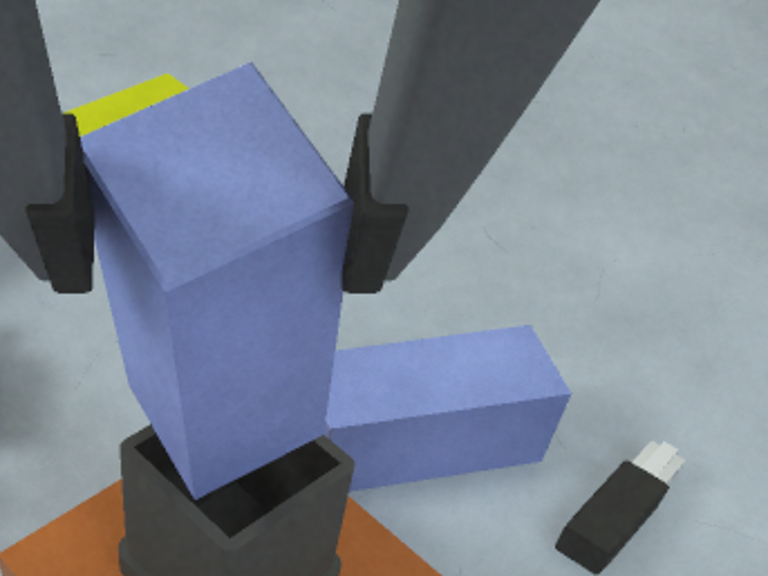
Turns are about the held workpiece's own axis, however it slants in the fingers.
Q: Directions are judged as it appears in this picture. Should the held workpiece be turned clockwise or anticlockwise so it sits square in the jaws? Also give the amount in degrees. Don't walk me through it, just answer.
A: 28 degrees clockwise
